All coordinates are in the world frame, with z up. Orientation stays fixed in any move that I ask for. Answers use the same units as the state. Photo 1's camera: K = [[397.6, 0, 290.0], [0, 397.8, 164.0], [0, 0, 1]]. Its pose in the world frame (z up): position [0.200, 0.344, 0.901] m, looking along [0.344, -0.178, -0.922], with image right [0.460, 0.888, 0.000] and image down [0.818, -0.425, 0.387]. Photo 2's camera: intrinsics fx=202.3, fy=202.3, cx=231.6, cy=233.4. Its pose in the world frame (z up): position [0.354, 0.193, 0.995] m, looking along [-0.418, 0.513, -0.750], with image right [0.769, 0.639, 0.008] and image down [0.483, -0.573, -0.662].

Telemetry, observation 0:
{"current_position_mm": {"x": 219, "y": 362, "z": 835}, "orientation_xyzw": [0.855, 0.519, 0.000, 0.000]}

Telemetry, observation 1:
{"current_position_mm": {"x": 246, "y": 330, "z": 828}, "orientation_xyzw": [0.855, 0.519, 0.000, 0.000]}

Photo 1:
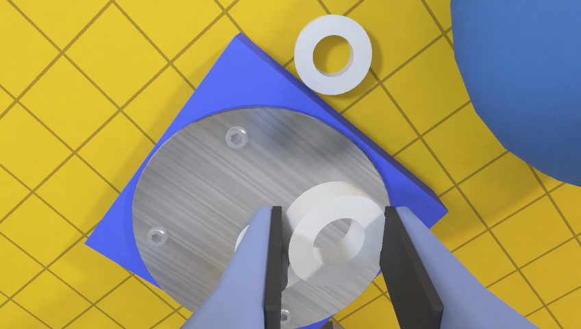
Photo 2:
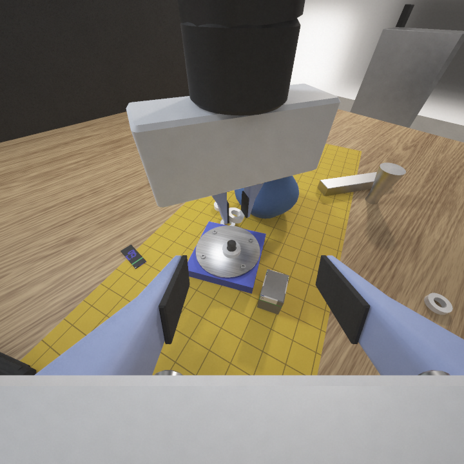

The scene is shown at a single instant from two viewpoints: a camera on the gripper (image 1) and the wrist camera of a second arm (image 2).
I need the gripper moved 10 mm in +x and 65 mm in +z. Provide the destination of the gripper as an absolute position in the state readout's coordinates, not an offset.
{"x": 256, "y": 330, "z": 893}

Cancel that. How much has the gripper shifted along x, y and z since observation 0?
{"x": 27, "y": -32, "z": -7}
